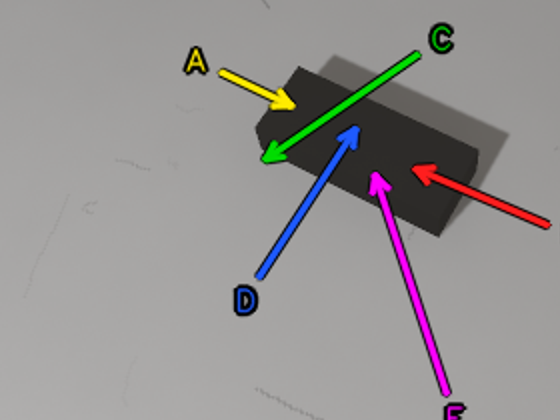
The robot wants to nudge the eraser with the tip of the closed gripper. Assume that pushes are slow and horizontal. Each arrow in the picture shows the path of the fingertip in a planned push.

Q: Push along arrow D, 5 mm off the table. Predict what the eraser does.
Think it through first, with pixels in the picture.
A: The push goes from (259, 276) to (355, 129).
In the picture, it goes mostly up.
The center of mass is at (366, 149).
The push's line passes left of the center of mass.
Pushing up, left of the center of mass, turns it clockwise.
Answer: It slides, and turns clockwise by about 45° (seen from above).
